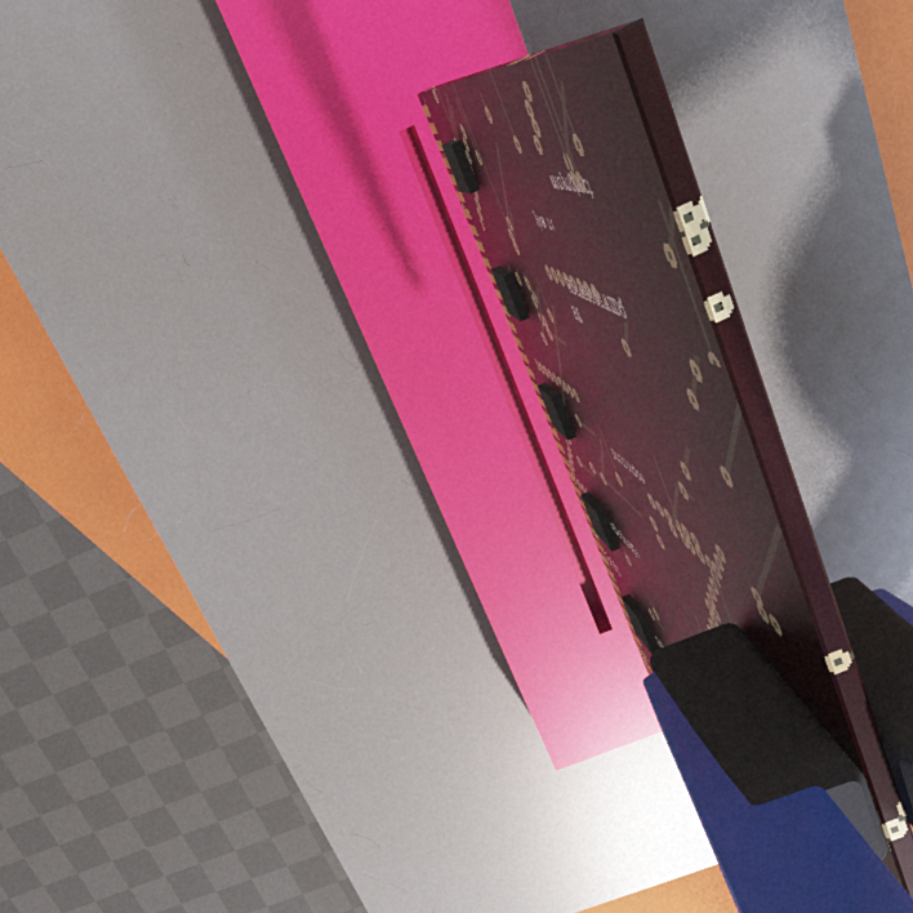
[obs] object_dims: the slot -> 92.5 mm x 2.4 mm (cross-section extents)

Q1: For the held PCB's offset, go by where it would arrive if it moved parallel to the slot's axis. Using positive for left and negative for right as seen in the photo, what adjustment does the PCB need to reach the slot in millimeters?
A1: -3 mm
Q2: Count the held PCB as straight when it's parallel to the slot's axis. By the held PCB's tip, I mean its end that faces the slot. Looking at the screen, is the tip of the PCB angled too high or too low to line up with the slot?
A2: Too low
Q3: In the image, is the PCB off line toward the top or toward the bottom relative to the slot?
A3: Toward the top
